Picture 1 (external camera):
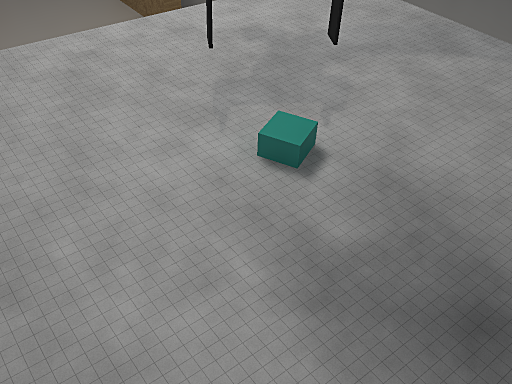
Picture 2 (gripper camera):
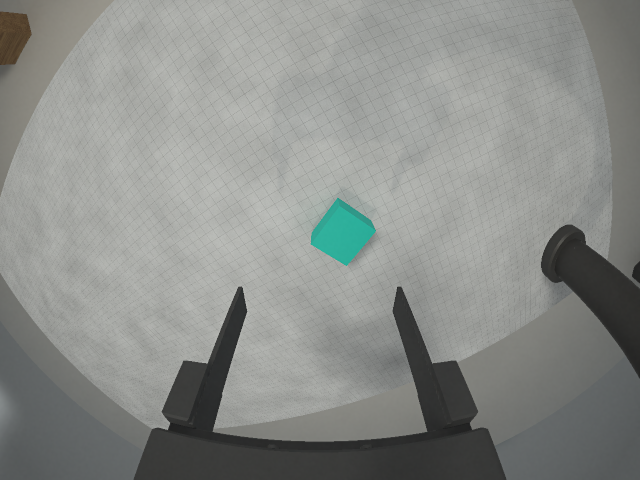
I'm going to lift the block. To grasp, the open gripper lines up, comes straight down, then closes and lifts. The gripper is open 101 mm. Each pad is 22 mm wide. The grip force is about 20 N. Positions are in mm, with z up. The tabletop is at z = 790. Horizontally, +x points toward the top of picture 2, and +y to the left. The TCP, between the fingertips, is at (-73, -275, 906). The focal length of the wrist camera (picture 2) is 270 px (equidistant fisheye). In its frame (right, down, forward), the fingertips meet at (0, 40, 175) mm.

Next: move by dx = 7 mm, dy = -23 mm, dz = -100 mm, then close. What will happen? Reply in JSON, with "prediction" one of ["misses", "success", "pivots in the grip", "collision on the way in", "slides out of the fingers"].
{"prediction": "success"}

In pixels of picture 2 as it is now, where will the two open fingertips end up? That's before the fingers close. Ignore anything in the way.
(292, 230) and (394, 230)

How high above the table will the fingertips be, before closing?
16 mm
